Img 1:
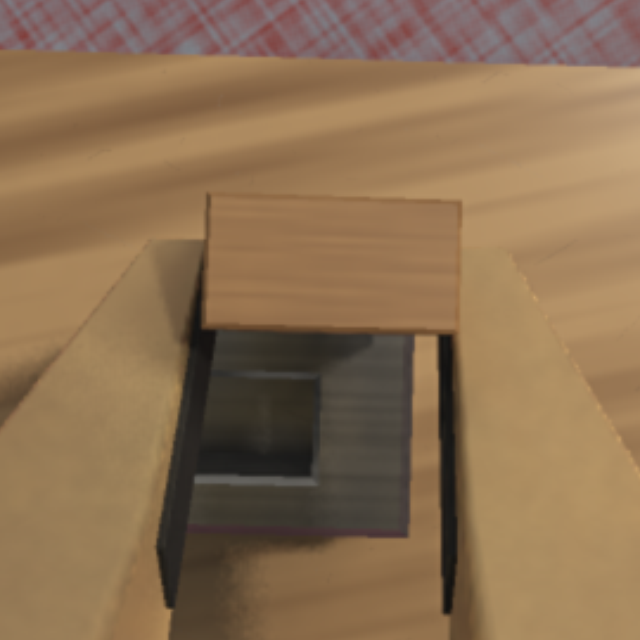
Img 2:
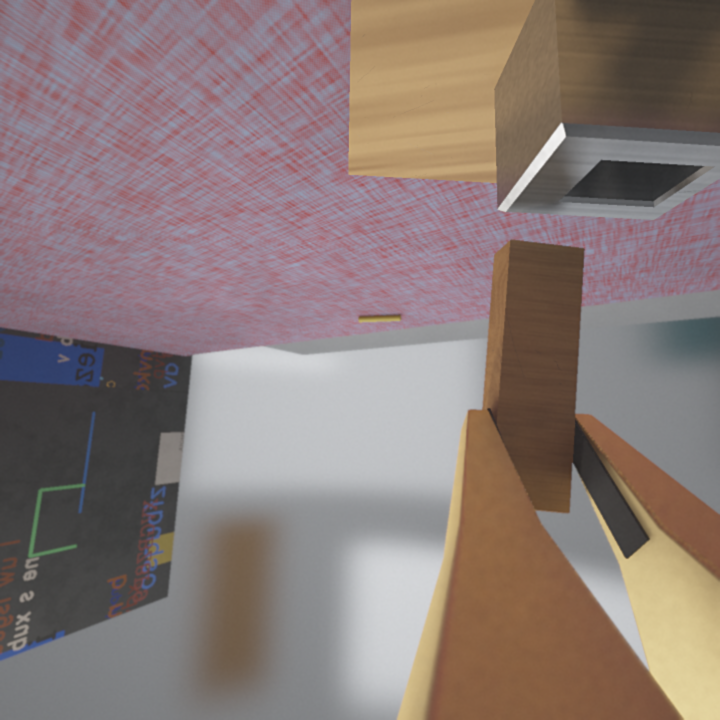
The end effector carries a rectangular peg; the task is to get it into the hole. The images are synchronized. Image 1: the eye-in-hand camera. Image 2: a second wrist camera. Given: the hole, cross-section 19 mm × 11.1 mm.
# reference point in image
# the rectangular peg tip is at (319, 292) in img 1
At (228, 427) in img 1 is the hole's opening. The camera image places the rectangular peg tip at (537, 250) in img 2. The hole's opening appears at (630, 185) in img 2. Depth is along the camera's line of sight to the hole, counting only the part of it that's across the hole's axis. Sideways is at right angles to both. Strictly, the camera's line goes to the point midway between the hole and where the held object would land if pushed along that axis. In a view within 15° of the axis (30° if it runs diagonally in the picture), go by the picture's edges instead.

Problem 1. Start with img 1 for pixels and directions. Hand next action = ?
Swing the rectangular peg's tail end 4° to the left and 4° toward the bottom of the picture, pivoting on its leading end. Move the rectangular peg 11 mm to the left and 15 mm toward the bottom of the picture. Then slide it straight in.
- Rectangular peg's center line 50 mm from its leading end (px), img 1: (330, 269)
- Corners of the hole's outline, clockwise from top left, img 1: (145, 375), (314, 380), (311, 479), (142, 474)
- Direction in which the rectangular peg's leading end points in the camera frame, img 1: [-0.08, 0.09, 0.99]
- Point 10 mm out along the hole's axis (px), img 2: (634, 234)
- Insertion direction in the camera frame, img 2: [0.03, -0.99, 0.15]
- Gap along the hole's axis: 6 mm
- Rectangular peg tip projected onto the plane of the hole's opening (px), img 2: (536, 225)
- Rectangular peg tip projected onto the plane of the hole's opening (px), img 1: (322, 290)
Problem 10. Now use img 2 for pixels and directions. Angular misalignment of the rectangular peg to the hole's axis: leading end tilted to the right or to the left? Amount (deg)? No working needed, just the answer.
Right, 6°
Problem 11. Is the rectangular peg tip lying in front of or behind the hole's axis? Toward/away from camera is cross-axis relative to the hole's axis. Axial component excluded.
Behind
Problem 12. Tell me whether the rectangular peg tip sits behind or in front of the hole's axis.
Behind
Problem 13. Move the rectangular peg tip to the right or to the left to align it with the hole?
Right
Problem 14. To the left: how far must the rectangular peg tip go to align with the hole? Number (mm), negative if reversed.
-17
